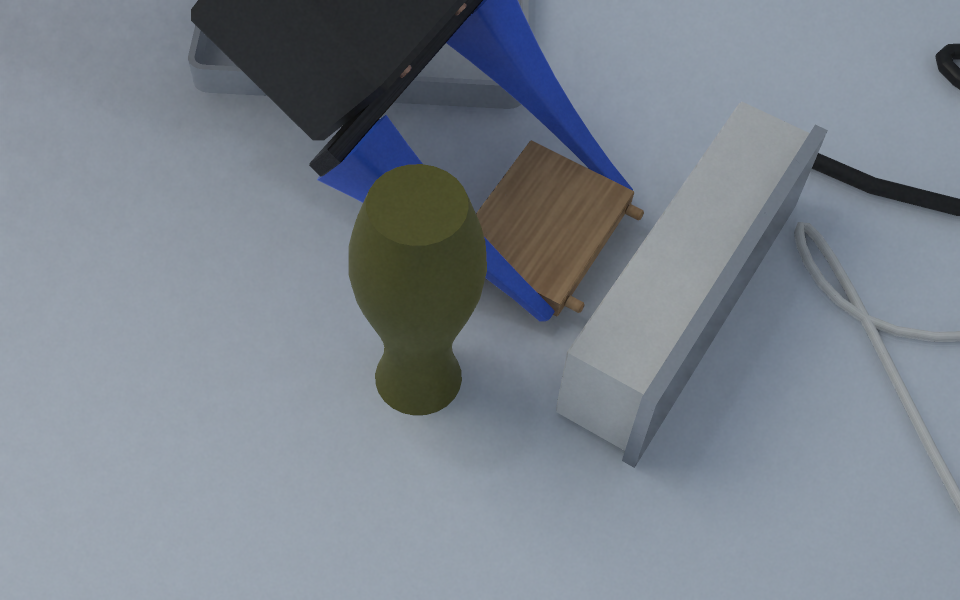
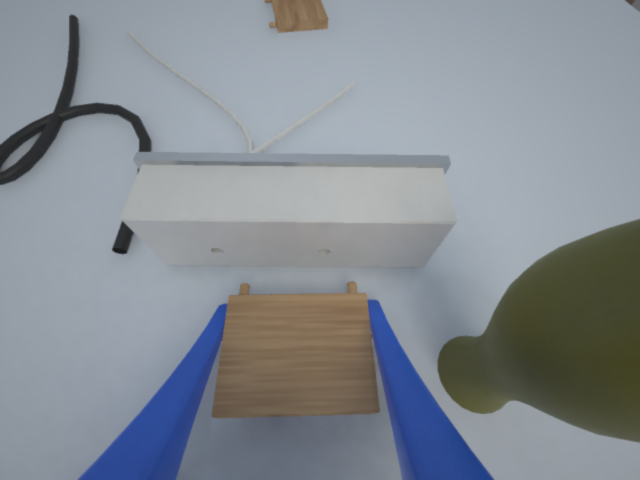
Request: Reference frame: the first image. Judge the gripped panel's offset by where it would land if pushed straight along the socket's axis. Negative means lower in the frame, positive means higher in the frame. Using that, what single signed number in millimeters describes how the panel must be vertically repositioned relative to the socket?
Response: +14.5 mm

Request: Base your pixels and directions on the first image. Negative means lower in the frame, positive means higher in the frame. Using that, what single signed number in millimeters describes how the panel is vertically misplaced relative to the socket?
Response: -14.5 mm

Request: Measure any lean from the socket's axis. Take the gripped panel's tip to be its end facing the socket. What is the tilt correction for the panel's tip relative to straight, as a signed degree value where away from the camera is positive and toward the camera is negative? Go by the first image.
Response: -3°

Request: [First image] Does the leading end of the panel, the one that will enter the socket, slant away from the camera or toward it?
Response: away
